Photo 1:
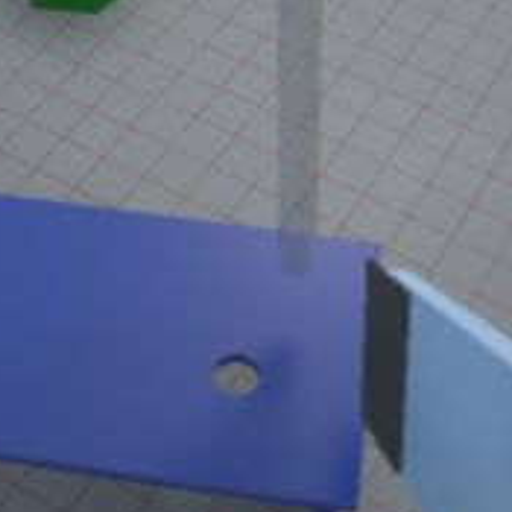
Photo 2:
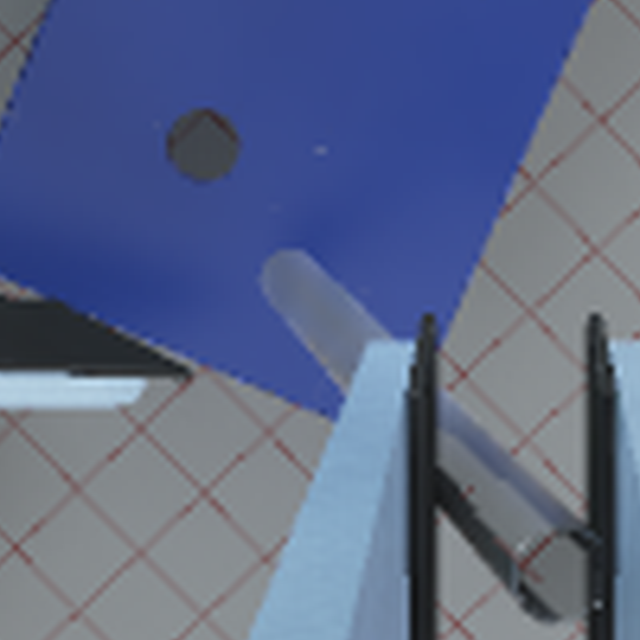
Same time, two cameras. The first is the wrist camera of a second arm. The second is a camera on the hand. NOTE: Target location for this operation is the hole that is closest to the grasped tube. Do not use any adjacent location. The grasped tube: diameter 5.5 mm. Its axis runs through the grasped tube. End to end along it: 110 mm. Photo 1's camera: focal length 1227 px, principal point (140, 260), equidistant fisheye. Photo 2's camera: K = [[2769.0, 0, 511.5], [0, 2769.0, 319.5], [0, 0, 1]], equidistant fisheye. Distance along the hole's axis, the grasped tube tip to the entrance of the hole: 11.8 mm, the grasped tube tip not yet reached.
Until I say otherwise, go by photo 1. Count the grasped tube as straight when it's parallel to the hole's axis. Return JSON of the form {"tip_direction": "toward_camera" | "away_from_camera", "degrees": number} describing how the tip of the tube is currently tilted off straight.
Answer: {"tip_direction": "toward_camera", "degrees": 11}
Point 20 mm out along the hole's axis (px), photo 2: (177, 169)
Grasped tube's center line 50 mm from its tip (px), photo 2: (377, 374)
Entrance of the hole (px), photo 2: (203, 145)
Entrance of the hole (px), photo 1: (237, 374)
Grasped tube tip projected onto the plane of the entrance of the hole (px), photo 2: (300, 260)
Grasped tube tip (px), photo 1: (296, 263)
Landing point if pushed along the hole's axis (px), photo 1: (289, 310)
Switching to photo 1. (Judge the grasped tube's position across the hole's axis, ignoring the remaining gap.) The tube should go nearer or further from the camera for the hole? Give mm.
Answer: Nearer, 12.6 mm.
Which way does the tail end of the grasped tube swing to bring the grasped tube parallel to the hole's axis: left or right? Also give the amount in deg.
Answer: Right, 5°
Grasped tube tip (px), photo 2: (290, 279)
